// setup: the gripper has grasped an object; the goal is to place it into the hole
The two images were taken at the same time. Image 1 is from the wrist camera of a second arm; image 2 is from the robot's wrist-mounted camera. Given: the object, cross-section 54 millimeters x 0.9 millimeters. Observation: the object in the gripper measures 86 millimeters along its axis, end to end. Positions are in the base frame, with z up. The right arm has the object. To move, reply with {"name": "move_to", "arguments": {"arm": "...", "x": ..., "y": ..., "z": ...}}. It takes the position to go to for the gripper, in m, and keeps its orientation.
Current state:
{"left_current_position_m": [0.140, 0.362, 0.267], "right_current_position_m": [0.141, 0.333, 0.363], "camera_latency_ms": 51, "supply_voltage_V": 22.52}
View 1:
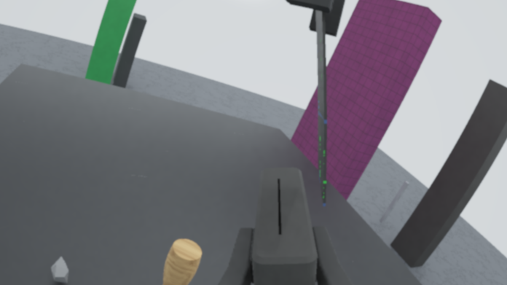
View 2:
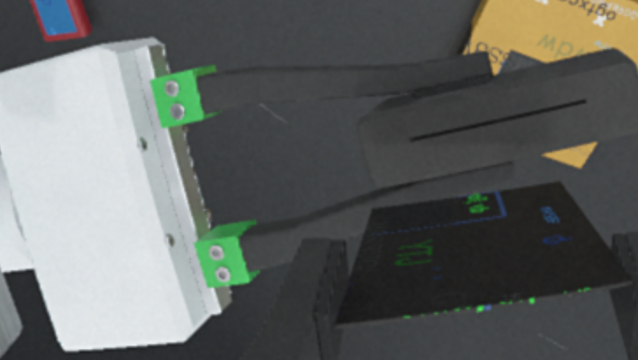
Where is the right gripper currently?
[0.141, 0.333, 0.363]
